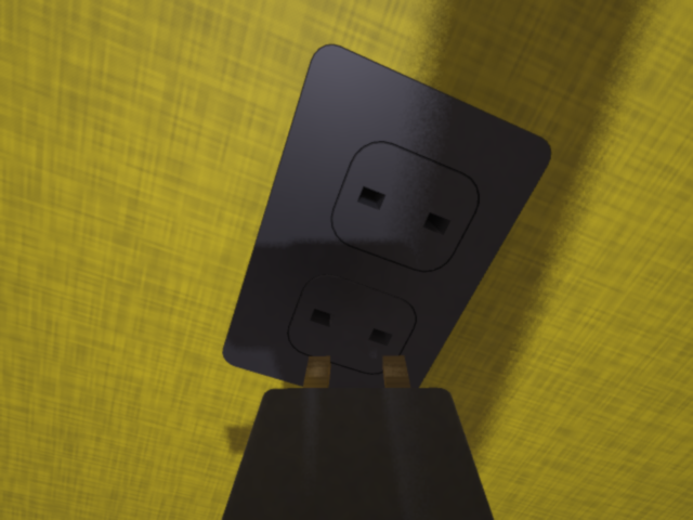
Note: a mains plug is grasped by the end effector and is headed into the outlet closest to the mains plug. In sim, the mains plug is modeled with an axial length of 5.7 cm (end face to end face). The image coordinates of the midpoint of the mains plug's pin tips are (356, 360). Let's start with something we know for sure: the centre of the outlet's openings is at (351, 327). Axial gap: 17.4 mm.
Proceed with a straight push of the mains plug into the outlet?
No. Tilt the mains plug's tail end 2° right and 2° towards the camera, pivoting on its tip. Twist it 23° clockwise, as seen from its tail end. Move the mains plug 1.0 mm left. Then slide it straight in.
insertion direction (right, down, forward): [-0.01, -0.35, 0.94]
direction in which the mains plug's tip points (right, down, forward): [0.03, -0.40, 0.92]
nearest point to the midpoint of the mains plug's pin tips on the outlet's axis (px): (353, 359)
